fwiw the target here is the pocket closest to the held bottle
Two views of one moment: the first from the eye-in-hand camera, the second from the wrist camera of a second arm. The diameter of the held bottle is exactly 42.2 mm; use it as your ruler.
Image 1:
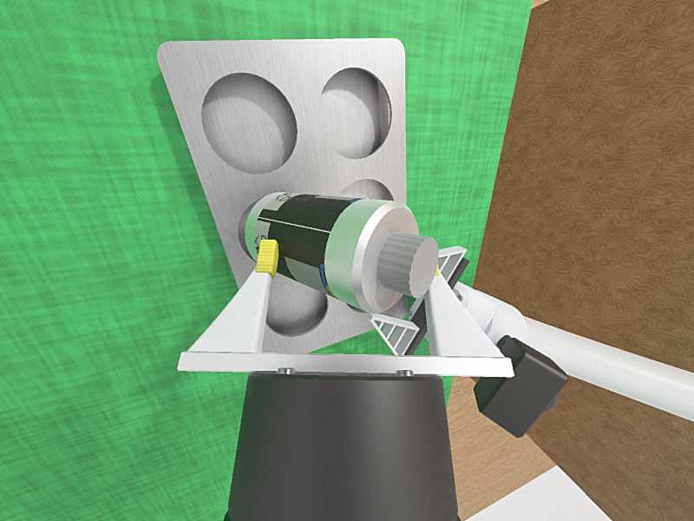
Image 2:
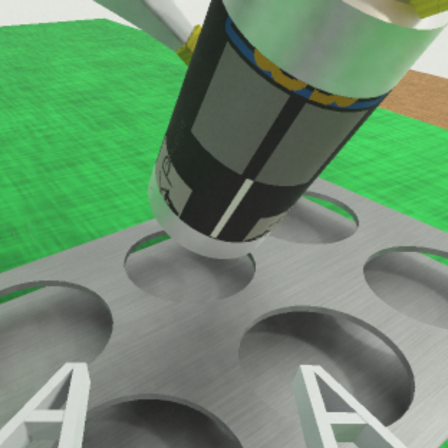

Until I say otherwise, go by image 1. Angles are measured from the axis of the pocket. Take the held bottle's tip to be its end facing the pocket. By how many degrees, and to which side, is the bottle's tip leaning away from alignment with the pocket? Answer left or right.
27 degrees, left
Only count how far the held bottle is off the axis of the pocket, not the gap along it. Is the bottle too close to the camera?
Yes.
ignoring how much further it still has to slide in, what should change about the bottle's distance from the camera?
make it farther
